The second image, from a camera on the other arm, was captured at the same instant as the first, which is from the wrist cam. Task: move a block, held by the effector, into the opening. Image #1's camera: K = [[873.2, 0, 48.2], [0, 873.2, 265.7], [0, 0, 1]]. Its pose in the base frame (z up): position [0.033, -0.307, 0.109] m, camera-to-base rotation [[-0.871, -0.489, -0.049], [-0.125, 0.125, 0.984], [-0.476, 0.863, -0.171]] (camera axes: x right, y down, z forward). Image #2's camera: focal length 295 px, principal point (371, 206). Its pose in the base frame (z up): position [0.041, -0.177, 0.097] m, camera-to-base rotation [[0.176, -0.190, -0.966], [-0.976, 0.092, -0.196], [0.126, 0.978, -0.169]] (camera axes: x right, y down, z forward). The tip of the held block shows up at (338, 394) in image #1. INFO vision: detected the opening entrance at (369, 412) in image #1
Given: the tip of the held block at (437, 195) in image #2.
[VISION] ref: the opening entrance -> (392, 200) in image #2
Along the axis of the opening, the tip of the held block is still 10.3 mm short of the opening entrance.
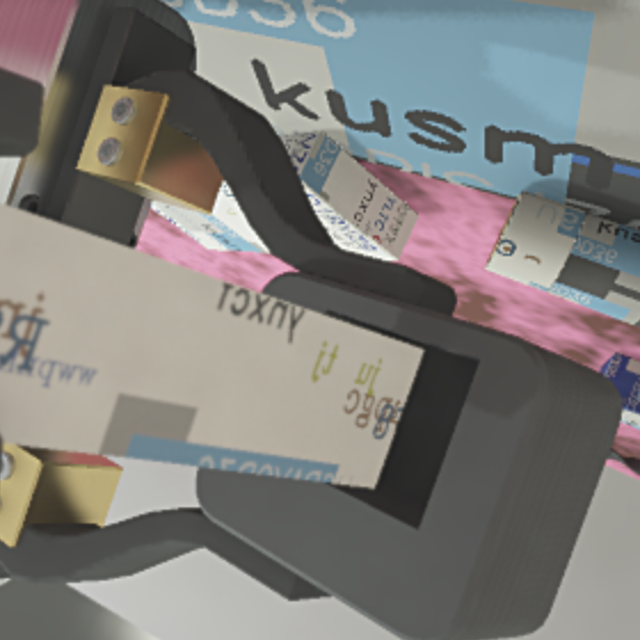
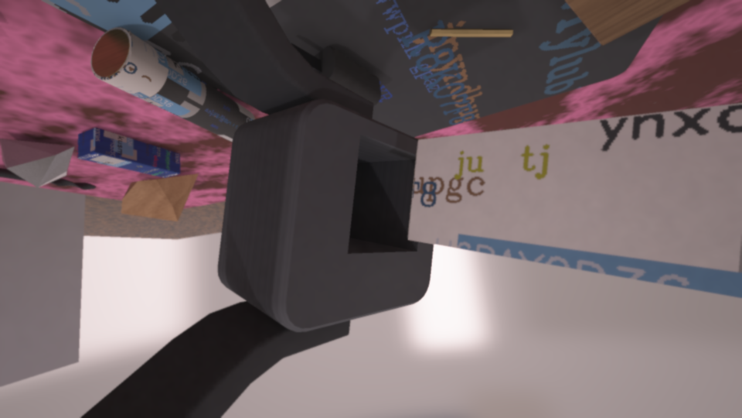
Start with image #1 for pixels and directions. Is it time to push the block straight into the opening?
Yes. It's lined up and straight, so push it straight in.
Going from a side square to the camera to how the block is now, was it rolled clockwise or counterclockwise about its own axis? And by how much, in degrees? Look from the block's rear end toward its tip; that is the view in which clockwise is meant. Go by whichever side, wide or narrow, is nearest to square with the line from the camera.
clockwise, 8°
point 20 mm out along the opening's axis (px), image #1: (285, 392)
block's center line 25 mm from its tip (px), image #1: (216, 364)
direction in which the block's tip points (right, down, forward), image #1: [0.74, 0.22, 0.64]
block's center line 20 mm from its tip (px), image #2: (554, 200)
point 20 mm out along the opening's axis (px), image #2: (482, 205)
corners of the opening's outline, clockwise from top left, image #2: (360, 134), (426, 158), (417, 251), (347, 253)
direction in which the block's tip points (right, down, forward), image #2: [-0.72, -0.06, 0.69]
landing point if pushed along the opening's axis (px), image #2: (396, 193)
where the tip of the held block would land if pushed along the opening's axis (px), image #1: (379, 404)
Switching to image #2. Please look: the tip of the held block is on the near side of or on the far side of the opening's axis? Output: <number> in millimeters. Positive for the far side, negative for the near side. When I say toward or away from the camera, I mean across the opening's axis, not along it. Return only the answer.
1
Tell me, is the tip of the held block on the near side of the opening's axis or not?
no
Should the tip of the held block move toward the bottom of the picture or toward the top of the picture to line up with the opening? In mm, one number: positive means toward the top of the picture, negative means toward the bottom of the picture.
-1
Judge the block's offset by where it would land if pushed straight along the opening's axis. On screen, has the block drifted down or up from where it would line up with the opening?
Up
